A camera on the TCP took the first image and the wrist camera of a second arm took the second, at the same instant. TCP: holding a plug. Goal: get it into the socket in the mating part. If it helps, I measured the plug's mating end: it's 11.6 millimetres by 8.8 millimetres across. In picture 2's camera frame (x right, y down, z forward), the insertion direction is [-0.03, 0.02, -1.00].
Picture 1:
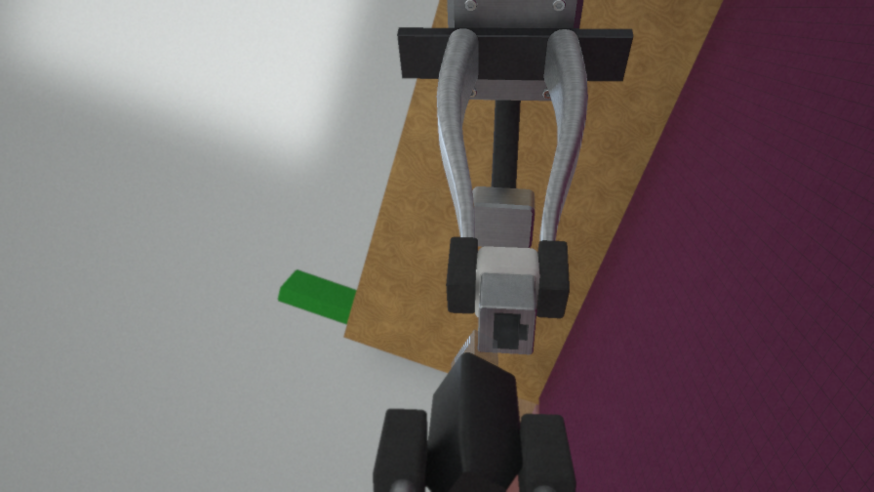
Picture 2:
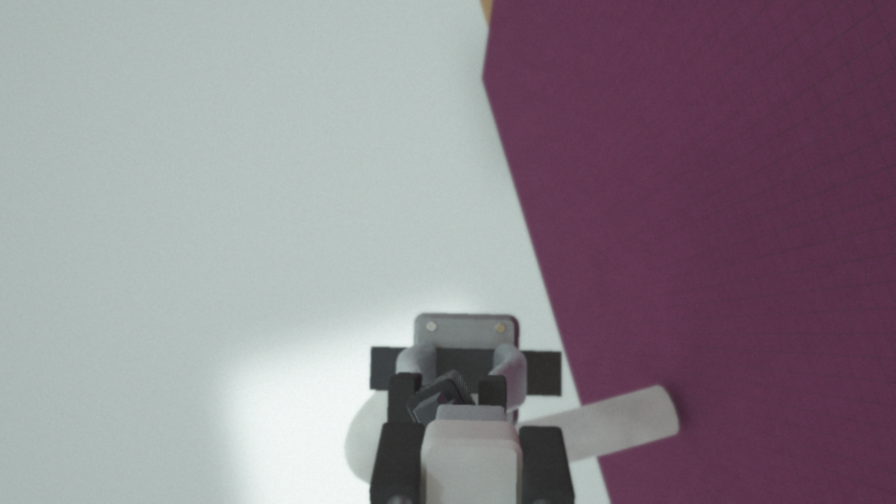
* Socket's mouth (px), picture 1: (506, 331)
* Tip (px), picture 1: (474, 351)
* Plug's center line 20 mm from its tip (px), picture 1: (473, 401)
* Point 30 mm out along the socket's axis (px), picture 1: (506, 415)
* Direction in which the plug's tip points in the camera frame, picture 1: [0.06, -0.39, 0.92]
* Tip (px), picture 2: (436, 426)
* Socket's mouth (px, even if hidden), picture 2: (470, 439)
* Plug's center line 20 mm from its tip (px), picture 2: (442, 413)
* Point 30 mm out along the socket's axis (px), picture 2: (470, 403)
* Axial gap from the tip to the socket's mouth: 8.8 mm
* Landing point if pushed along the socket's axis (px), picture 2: (434, 438)
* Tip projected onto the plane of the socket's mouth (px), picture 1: (475, 329)

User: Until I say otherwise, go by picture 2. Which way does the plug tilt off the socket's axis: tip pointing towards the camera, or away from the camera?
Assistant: Towards

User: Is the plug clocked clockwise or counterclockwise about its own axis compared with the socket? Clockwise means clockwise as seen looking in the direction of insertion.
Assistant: Clockwise
